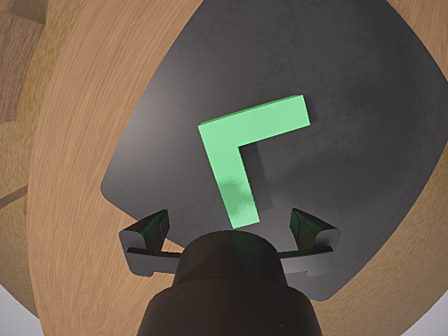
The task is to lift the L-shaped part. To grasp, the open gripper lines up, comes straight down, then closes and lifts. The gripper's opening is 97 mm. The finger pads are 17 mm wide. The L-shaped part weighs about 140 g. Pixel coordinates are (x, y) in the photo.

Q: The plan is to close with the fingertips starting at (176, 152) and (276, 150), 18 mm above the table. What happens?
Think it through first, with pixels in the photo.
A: Way in: clear.
The fingers overlap it by 13 mm from their tips.
Width at the pads: 38 mm
Once gripped, the pads press on it about 15° from head-on.
Weight: about 140 g
Center of mass: (245, 152), 21 mm horizontally from the middle of where it's gripped
The pads can hold that.
Answer: It's held firmly, and lifts cleanly.
